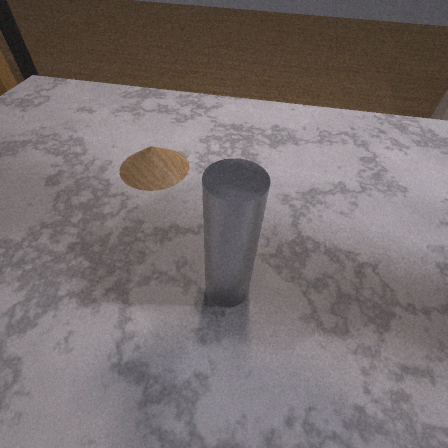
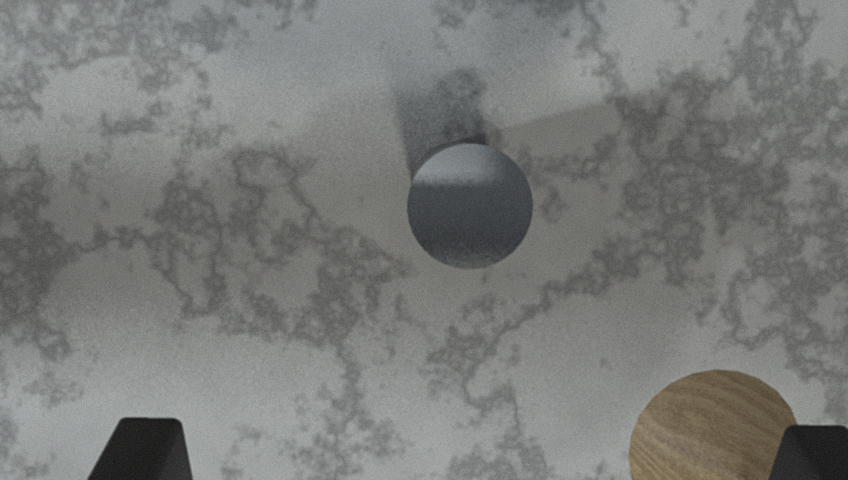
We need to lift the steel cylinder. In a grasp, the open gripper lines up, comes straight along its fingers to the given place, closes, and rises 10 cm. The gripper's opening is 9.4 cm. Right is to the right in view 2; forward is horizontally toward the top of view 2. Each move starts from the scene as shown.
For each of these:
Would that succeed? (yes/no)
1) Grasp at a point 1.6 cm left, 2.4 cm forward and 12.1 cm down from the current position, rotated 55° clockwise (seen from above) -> no
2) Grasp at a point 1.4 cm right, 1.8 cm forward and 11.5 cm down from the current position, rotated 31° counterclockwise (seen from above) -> no
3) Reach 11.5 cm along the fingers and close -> yes
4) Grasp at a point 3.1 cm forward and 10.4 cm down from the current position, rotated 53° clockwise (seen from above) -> yes
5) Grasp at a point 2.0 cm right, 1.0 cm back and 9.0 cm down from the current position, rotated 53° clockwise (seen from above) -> no
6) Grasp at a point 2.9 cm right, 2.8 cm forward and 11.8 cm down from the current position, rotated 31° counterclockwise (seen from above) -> no
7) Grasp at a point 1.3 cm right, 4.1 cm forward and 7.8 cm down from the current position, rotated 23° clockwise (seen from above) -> yes
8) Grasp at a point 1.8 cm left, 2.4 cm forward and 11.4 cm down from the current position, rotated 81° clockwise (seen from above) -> no
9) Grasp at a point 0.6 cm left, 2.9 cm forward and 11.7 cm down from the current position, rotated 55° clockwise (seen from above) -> yes
